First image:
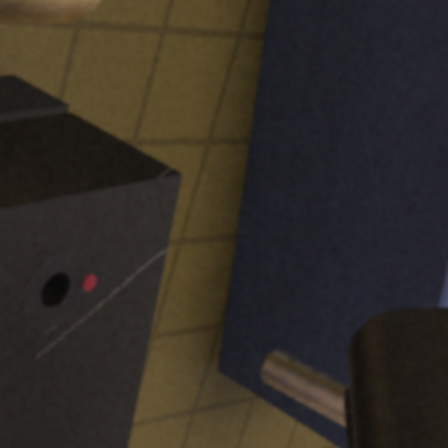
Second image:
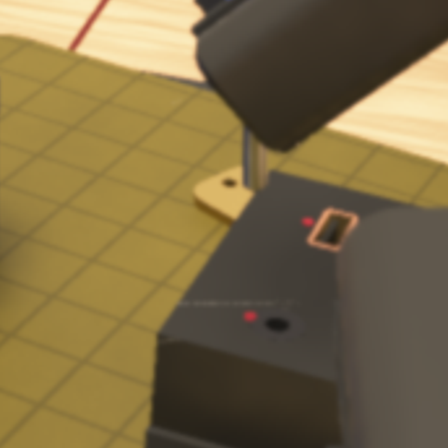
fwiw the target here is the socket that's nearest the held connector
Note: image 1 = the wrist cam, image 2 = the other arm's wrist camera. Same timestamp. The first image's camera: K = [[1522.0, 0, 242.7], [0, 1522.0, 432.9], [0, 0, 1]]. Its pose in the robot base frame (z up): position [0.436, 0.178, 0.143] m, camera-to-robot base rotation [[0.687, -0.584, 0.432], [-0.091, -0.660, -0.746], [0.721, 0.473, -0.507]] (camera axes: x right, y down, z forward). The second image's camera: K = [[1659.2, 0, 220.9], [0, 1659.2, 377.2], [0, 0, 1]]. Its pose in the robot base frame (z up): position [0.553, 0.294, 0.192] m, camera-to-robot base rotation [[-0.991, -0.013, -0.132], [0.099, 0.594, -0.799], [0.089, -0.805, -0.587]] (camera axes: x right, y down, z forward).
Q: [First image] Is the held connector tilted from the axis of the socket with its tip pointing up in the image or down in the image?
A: down
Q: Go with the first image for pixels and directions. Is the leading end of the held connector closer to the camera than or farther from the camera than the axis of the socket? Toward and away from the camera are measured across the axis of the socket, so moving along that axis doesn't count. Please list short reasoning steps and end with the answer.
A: The first image: tip at (268, 363), socket at (55, 289)
The second image: tip at (253, 187), socket at (277, 324)
Let g be the gap along the axis, d the offset away from the first image's camera, and s the offset downward in the first image
s ≈ -5.7 mm
In the first image it looks 23.1 mm out along the axis: 0.77 g + 0.63 d + 0.01 s = 23.1
In the second image it looks -6.7 mm across the axis (right is positive): -0.69 d + 0.72 s = -6.7
Solving: g = 27.0 mm, d = 3.8 mm
Answer: farther
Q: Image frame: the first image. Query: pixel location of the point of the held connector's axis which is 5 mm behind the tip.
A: (305, 383)
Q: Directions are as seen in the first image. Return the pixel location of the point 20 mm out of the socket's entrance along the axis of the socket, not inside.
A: (178, 369)
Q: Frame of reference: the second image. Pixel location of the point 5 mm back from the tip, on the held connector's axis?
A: (254, 159)
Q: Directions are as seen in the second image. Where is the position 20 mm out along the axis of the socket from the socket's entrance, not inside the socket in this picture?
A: (290, 225)
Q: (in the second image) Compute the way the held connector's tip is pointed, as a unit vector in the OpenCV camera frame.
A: [-0.01, 0.82, 0.58]
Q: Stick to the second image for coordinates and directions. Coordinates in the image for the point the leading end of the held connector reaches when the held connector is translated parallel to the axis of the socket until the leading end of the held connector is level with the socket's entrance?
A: (238, 323)
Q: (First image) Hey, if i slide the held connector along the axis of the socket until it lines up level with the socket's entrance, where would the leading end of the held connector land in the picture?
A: (99, 258)
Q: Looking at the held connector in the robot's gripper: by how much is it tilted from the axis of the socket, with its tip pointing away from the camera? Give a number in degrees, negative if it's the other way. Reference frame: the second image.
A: 0
